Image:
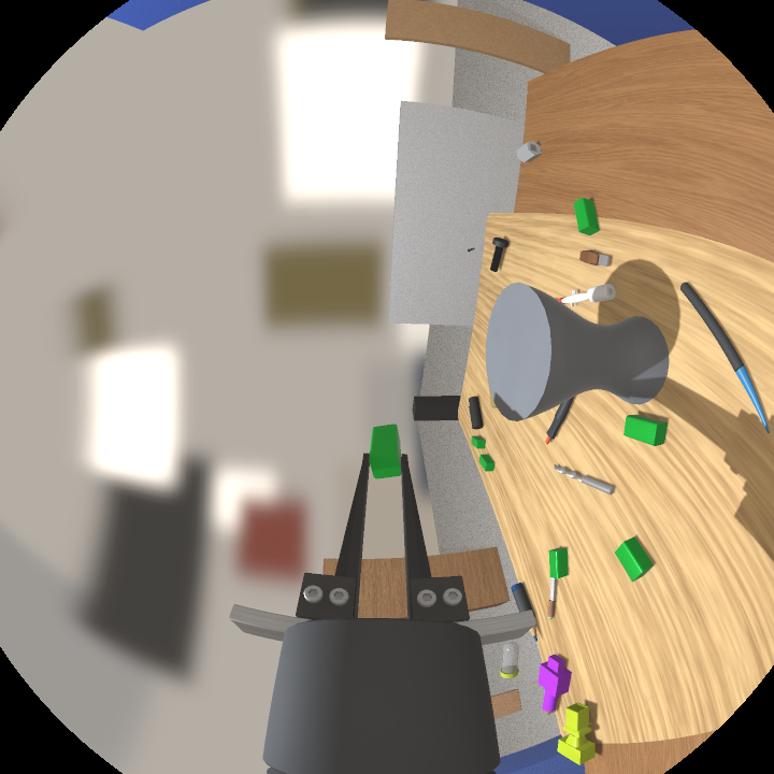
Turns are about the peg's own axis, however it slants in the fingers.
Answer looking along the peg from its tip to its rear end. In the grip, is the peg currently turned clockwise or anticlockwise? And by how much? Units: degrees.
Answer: clockwise, 12°
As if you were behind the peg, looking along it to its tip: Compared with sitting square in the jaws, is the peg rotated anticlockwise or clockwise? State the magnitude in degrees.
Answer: anticlockwise, 12°
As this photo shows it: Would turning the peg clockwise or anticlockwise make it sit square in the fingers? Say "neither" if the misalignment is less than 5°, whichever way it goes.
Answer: clockwise
